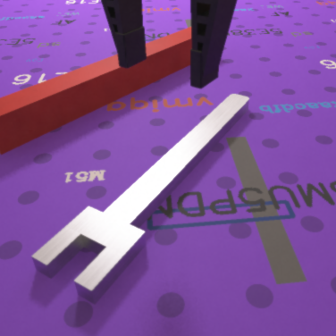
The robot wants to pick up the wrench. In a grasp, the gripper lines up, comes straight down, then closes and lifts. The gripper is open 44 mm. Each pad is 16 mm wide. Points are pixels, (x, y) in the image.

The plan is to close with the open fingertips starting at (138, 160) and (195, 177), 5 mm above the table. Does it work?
Yes
